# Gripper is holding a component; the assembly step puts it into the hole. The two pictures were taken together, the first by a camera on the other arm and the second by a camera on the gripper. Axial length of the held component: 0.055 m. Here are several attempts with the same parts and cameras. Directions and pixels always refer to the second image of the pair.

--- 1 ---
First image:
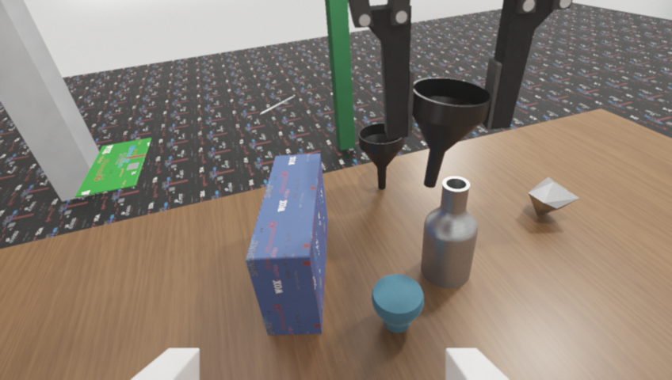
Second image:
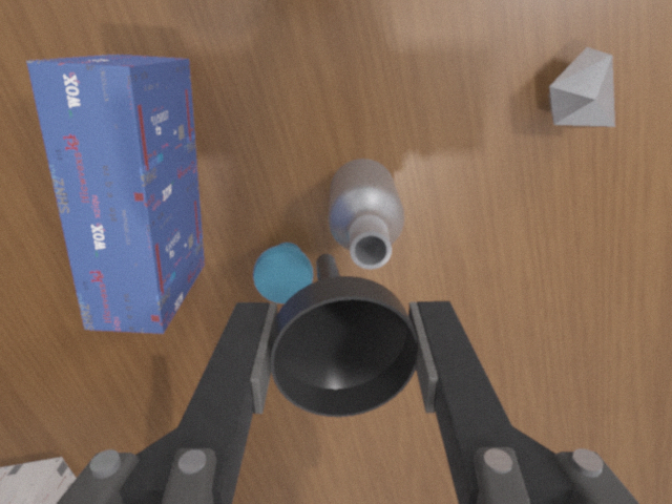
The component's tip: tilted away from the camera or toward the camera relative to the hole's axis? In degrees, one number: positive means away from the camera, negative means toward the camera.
-0.8
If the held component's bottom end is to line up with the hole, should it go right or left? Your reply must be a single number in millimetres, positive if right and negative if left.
16
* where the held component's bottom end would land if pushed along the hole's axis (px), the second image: [325, 258]

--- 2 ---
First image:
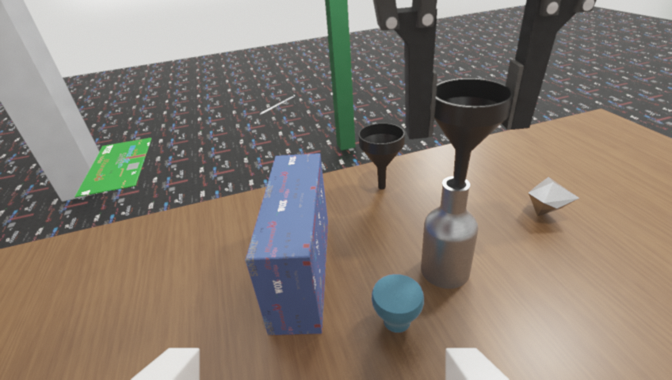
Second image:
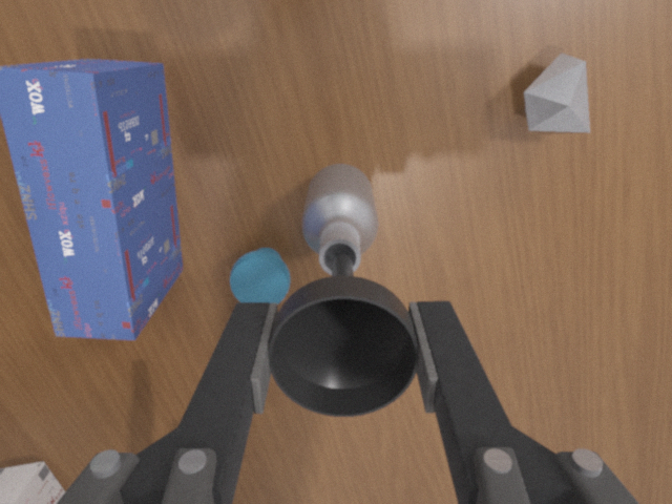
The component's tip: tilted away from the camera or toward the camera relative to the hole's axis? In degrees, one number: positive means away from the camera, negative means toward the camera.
0.0
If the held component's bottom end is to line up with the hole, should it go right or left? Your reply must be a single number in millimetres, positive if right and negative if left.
-1
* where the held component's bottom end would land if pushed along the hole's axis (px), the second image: [342, 261]

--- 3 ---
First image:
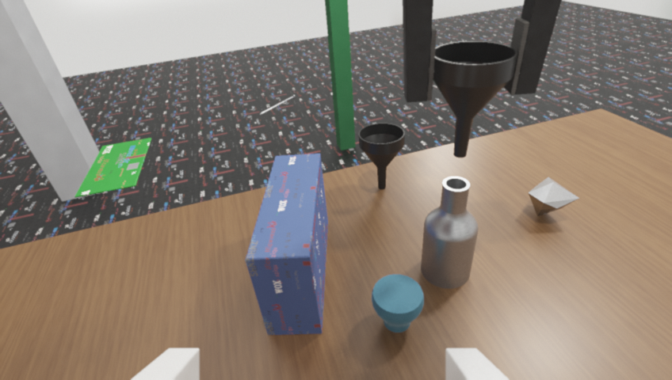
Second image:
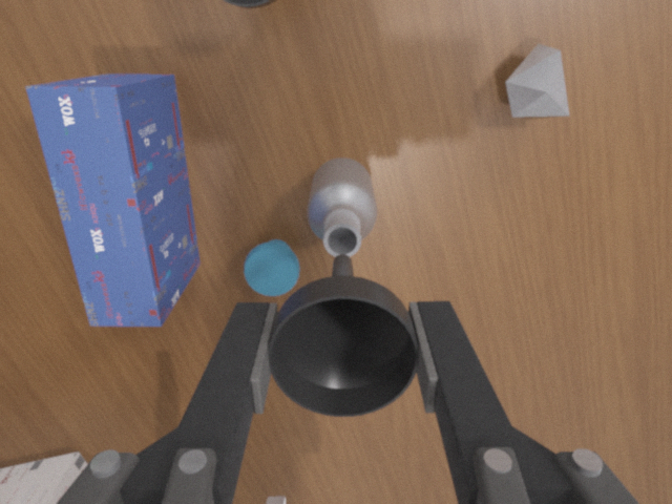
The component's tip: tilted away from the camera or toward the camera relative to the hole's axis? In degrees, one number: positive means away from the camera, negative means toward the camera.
0.0
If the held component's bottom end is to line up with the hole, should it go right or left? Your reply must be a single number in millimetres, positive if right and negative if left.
0
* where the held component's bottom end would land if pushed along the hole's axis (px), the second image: [342, 241]

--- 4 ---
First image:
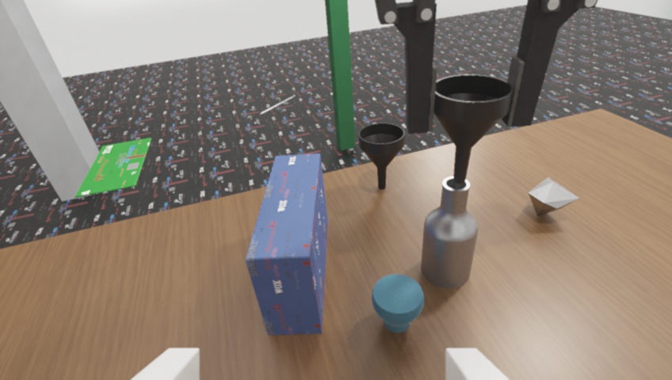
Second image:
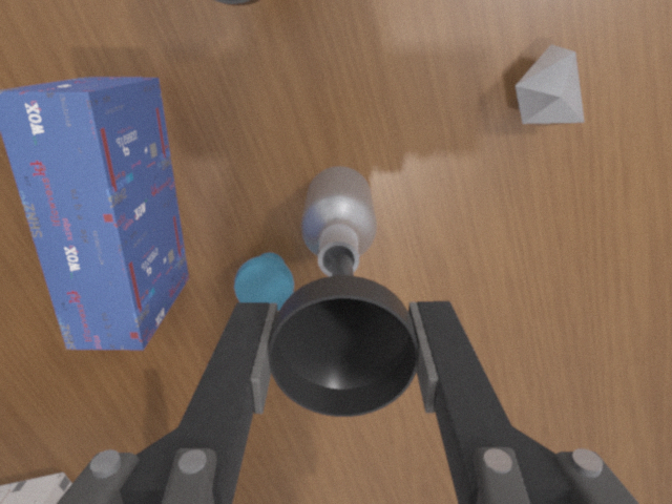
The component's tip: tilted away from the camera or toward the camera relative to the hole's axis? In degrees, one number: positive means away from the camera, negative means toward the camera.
0.2
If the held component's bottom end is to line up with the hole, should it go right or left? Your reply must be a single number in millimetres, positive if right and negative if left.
-1
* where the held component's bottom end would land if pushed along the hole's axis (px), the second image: [342, 260]
